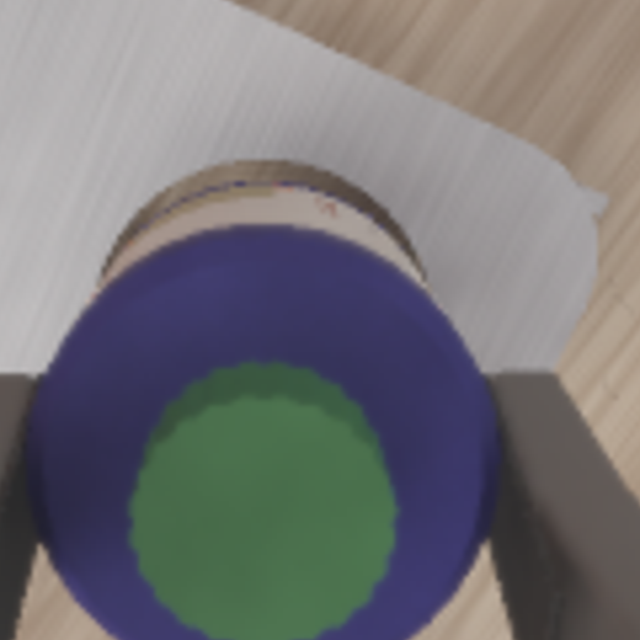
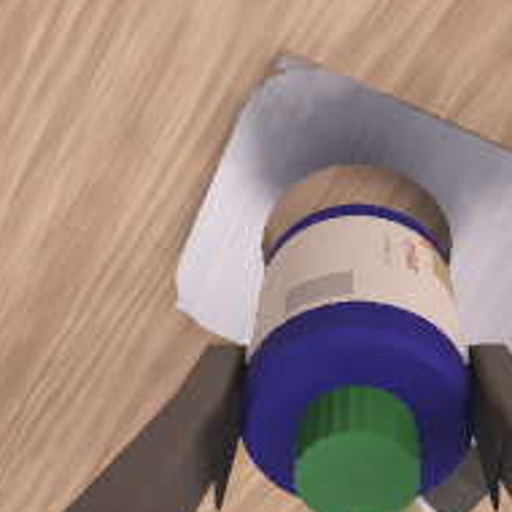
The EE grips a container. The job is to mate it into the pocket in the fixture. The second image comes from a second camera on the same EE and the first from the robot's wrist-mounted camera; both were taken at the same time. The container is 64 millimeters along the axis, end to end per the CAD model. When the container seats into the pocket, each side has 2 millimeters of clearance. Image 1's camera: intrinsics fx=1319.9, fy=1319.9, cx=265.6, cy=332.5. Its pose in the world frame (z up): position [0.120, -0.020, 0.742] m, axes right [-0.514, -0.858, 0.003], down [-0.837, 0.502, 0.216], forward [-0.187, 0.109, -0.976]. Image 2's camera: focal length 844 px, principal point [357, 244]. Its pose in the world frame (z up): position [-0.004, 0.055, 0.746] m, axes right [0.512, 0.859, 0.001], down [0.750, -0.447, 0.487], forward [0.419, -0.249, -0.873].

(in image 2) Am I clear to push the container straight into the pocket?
Yes. It's lined up and straight, so slide it straight in.
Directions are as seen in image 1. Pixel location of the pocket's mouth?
[262, 330]
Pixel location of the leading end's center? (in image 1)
[262, 348]
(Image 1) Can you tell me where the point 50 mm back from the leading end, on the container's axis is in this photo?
[262, 470]
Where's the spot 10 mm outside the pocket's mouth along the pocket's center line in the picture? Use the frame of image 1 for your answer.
[262, 346]
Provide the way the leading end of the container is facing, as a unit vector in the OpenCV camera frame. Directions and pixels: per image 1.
[0.00, -0.22, 0.98]
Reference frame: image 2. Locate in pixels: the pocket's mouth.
[356, 251]
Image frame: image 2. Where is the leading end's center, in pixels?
[357, 283]
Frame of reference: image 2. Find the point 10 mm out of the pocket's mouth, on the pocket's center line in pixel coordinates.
[356, 271]
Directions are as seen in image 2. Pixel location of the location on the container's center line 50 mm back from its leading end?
[357, 424]
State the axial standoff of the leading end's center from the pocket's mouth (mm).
14.2 mm
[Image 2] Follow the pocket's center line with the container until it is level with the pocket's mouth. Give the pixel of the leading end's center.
[357, 253]
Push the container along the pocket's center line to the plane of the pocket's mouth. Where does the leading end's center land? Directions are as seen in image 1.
[262, 325]
